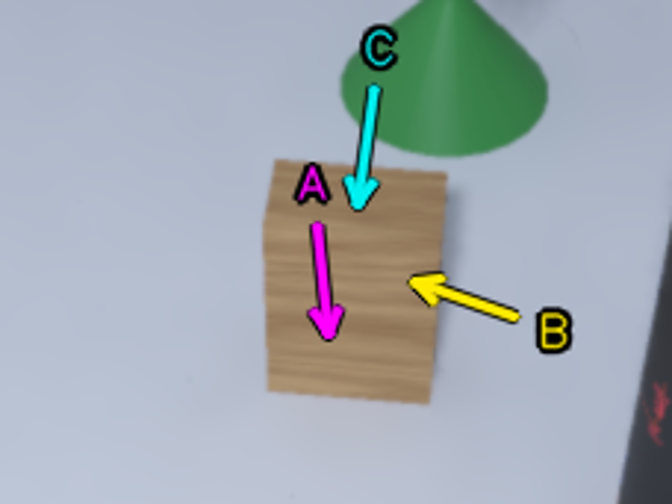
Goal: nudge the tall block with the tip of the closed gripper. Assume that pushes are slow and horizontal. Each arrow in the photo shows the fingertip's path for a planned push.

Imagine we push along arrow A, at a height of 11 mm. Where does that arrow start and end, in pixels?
From (317, 226) to (328, 334)

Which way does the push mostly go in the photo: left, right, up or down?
down

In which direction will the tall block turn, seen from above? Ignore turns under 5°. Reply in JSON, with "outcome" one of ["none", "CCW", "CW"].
{"outcome": "CCW"}
